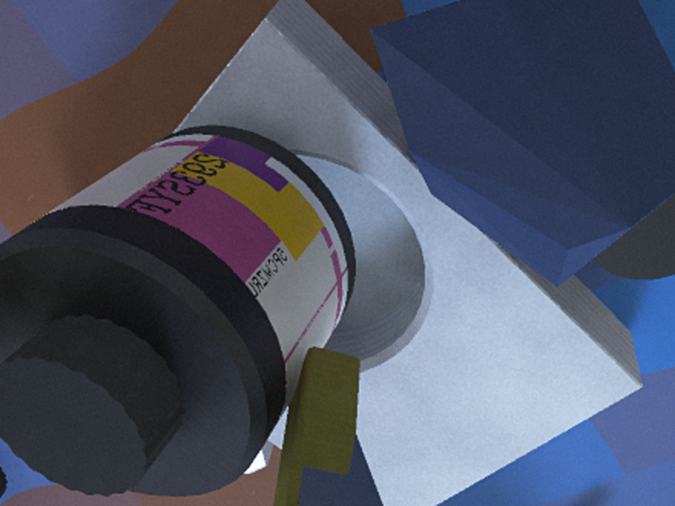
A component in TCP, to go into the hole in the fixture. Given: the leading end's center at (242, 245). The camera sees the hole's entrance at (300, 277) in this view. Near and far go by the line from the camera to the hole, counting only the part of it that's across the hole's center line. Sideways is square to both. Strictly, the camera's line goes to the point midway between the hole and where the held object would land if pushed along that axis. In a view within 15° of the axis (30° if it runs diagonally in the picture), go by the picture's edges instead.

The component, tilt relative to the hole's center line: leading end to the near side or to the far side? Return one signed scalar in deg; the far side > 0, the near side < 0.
1

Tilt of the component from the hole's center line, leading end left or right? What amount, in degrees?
right, 10°

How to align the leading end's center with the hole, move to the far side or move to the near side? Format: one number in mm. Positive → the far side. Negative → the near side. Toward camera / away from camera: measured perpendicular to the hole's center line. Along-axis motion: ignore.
5

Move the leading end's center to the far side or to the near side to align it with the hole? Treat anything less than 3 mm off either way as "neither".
far side
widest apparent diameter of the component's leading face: 233 px
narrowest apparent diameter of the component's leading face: 181 px
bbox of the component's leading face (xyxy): [139, 132, 349, 340]
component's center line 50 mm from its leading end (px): (118, 375)
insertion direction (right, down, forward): [0.10, -0.65, 0.75]
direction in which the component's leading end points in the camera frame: [0.25, -0.57, 0.78]
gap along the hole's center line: 4 mm
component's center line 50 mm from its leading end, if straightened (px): (167, 399)
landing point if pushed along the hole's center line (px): (247, 235)
